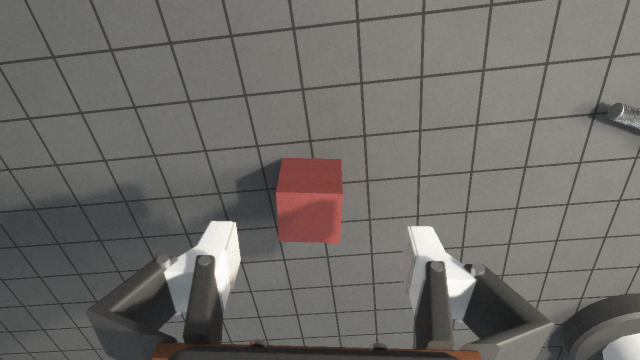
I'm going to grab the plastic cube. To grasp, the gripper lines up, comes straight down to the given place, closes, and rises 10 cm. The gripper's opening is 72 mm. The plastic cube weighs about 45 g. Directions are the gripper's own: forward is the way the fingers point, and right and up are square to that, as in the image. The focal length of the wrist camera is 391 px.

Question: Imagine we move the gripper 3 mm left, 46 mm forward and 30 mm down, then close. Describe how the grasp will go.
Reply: The fingers miss it, and close on air.

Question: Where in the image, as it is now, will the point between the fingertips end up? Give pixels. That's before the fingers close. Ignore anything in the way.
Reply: [316, 225]
